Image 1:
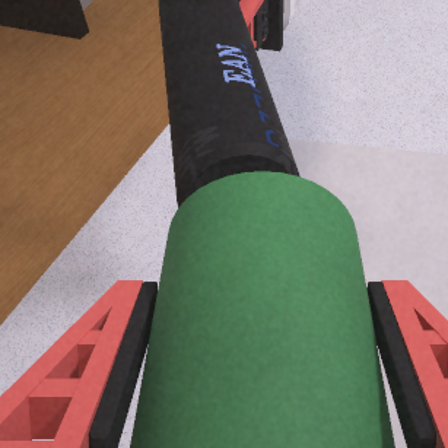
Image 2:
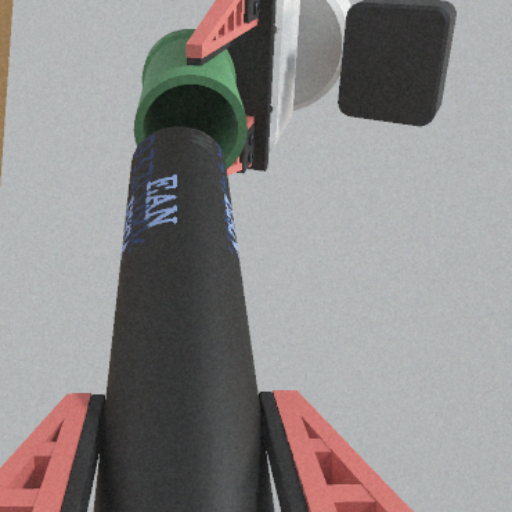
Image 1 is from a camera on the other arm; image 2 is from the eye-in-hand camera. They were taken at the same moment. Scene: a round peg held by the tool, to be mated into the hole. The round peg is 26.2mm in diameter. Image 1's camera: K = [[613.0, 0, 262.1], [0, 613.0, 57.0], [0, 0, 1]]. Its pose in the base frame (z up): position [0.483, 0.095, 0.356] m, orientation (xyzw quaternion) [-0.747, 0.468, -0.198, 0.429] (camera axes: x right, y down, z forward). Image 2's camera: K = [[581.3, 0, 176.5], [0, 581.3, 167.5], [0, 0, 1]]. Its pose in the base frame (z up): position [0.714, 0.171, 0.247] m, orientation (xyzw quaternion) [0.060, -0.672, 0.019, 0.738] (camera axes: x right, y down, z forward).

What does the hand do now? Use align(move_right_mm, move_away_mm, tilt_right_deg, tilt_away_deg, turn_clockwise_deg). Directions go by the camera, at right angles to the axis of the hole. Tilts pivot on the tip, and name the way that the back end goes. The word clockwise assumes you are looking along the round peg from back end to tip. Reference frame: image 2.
align(3.5, -4.5, -1, -11, 0)
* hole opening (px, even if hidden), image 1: (262, 244)
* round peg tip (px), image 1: (241, 198)
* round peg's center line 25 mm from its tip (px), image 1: (225, 126)
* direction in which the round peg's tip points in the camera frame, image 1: [0.18, 0.50, -0.85]
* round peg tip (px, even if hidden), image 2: (178, 164)
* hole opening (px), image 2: (190, 130)
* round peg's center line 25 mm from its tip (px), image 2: (179, 220)
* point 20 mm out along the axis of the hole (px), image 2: (191, 155)
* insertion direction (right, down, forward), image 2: [0.01, -0.39, 0.92]
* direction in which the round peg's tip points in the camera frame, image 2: [-0.01, -0.55, 0.83]
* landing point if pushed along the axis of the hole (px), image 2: (178, 144)
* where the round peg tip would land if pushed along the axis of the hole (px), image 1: (238, 258)
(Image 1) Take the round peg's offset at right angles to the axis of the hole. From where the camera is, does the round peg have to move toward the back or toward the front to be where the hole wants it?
front
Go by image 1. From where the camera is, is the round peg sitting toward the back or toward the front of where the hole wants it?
back
